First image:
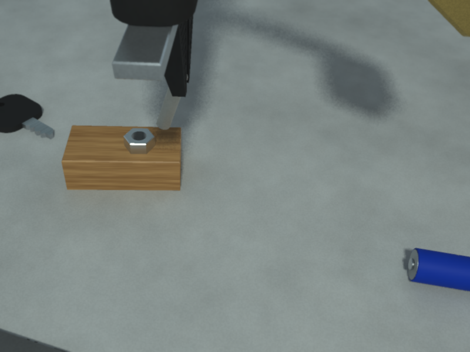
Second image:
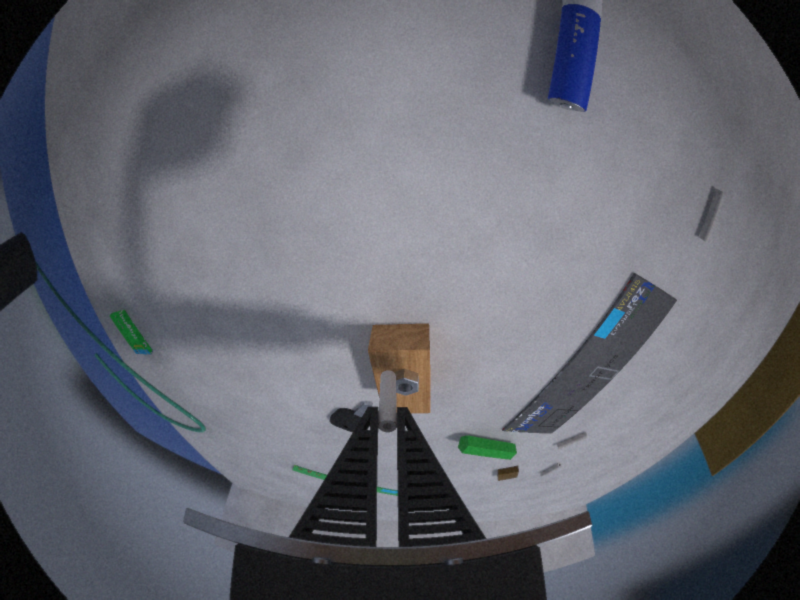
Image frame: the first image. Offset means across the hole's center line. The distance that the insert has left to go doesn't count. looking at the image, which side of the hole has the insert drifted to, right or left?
right

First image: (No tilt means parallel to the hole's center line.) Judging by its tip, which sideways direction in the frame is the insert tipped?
Left

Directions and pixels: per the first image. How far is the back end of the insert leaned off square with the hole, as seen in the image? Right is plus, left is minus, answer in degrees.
15°

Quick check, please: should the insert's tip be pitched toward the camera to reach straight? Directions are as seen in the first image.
Yes

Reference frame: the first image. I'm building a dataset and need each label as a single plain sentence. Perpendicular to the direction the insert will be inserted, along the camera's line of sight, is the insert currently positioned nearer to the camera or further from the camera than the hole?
It is positioned further from the camera.

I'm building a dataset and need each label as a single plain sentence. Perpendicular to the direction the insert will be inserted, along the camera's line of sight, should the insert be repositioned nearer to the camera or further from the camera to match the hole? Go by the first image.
It should be repositioned nearer to the camera.

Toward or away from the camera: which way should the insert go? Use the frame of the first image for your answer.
Toward the camera
